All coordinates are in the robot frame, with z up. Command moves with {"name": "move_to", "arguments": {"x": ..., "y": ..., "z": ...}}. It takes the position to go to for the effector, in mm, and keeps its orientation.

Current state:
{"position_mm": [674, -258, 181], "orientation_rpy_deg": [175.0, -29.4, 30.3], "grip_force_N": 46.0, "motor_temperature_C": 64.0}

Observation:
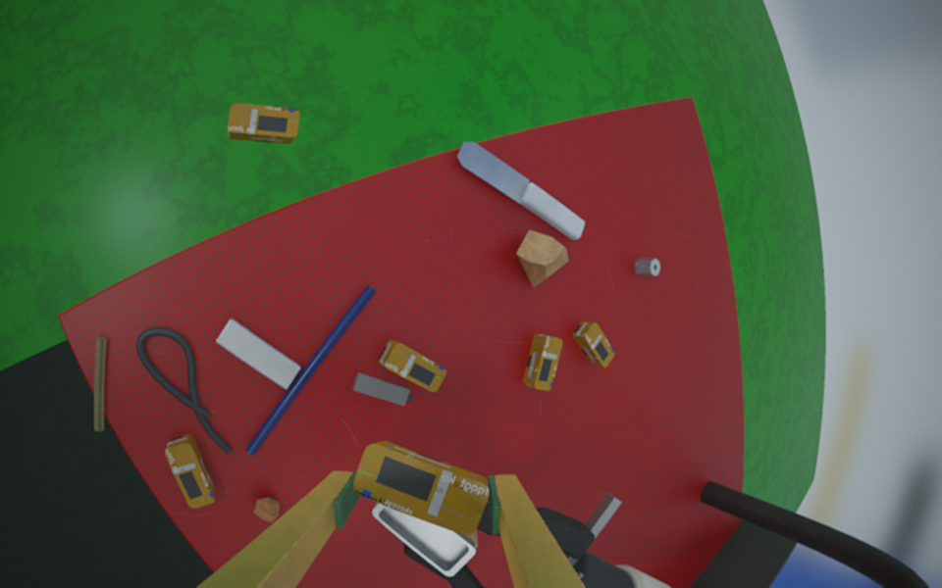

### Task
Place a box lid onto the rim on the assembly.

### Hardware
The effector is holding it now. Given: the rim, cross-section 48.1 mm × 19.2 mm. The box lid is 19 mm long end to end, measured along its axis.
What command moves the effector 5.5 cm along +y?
{"name": "move_to", "arguments": {"x": 674, "y": -203, "z": 181}}
